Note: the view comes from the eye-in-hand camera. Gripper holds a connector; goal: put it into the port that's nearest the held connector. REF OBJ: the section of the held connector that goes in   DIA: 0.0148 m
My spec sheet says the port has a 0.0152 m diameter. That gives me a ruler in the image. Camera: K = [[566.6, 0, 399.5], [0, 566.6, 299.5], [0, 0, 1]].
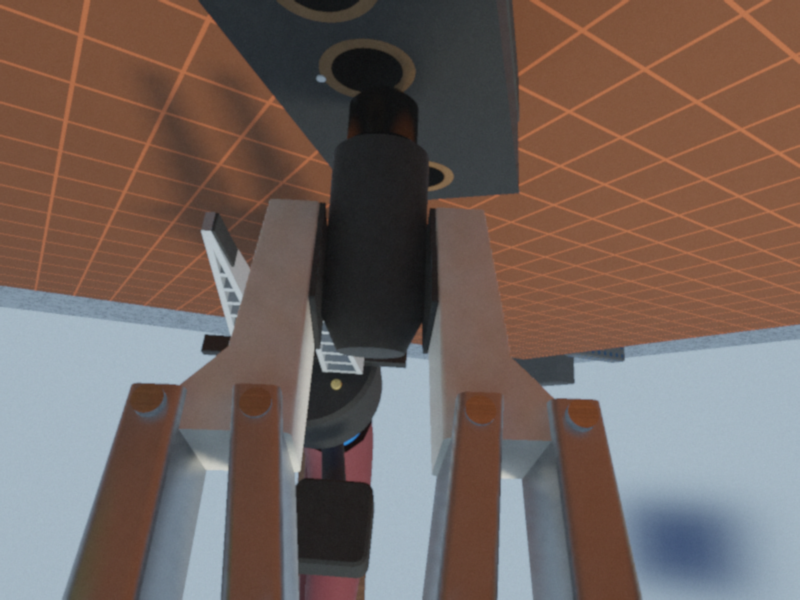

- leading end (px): (384, 100)
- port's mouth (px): (367, 71)
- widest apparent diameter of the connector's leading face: 48 px
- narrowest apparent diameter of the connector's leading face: 28 px
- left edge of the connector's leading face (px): (360, 98)
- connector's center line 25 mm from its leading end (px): (378, 208)
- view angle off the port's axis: 55 degrees
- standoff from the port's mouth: 4.5 mm
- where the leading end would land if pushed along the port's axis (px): (385, 82)
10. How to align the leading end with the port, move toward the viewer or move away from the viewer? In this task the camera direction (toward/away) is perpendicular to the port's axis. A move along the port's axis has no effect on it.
toward
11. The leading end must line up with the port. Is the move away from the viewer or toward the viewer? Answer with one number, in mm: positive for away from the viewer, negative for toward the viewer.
-3.2
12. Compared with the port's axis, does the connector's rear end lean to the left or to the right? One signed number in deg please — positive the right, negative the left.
-1
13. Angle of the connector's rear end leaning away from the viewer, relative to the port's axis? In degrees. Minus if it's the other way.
-1
